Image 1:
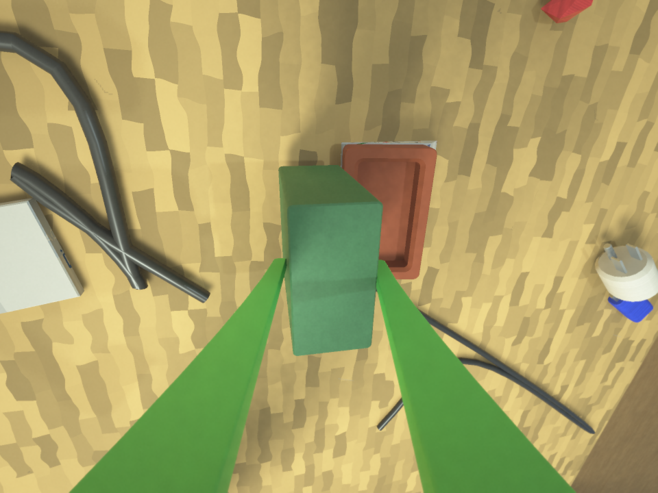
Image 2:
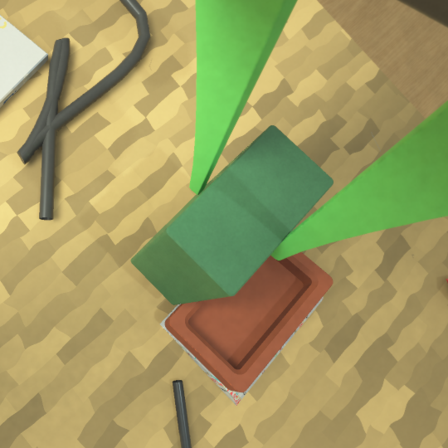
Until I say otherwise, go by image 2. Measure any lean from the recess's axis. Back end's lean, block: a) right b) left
a

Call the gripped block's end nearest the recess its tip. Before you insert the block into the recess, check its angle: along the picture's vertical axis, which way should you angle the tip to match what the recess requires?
Down

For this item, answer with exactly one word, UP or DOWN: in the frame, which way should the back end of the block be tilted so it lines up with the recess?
UP

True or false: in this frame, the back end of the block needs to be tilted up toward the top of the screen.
True

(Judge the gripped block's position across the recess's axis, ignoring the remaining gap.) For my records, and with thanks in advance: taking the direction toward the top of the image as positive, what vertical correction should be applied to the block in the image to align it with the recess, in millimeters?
-27.1 mm

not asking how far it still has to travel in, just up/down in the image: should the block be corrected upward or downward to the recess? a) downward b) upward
a

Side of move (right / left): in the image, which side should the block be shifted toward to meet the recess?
Right

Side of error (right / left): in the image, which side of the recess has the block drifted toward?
Left
